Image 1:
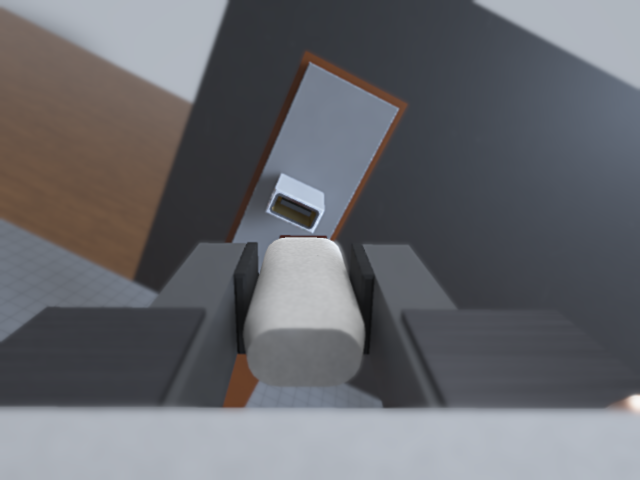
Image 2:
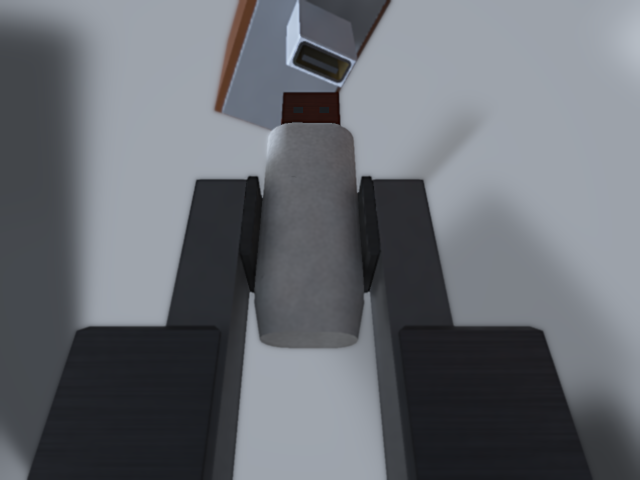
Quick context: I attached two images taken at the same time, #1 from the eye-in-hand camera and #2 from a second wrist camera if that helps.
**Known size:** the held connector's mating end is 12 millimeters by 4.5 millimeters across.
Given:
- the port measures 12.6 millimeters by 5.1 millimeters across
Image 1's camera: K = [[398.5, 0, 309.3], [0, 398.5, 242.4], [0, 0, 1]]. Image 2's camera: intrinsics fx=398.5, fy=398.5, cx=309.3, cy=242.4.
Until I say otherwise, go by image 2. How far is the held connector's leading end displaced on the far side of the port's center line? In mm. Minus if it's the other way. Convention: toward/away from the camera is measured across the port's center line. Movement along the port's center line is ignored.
-2.7
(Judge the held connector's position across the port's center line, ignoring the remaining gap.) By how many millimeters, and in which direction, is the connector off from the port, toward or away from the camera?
2.7 mm toward the camera
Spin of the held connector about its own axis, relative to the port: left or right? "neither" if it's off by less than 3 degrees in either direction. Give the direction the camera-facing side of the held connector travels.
left
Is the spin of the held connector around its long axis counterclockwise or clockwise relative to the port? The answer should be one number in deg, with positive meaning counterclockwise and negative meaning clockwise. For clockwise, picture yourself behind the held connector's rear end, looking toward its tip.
25
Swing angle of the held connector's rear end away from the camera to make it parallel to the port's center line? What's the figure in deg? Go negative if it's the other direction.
-6
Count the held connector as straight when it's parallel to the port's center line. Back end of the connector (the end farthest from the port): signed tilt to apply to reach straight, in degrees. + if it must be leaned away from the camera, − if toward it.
-6°
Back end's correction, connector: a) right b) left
a
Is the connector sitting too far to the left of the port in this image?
Yes
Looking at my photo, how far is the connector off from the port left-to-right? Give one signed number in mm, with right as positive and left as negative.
-3.1 mm
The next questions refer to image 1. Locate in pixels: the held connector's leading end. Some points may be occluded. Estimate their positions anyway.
[303, 243]
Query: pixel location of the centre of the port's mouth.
[294, 211]
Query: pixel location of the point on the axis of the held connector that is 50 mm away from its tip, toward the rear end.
[304, 347]
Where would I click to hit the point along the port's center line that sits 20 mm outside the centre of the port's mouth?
[290, 235]
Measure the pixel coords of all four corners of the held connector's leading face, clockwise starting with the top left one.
[279, 234], [326, 235], [326, 252], [279, 251]
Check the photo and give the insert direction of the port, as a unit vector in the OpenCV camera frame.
[0.02, -0.38, 0.93]
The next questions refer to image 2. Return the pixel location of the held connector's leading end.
[311, 100]
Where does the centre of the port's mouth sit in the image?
[322, 63]
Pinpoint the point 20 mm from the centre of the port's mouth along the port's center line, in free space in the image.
[326, 111]
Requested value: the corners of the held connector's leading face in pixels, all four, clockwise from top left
[282, 91], [339, 91], [338, 108], [284, 108]
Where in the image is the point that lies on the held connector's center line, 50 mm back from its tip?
[308, 324]
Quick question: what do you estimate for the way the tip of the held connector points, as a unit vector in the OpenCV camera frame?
[0.01, -0.86, 0.51]
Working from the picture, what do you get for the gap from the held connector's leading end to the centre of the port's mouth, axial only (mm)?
19.1 mm
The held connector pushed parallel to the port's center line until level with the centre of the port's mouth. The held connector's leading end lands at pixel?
[308, 53]
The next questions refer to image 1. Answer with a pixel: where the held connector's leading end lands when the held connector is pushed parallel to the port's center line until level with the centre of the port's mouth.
[305, 219]
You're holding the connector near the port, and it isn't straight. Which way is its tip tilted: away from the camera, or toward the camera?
away
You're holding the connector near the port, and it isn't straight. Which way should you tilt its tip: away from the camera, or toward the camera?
toward
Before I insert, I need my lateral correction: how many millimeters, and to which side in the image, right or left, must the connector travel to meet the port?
3.5 mm, left
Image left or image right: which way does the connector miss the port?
Image right
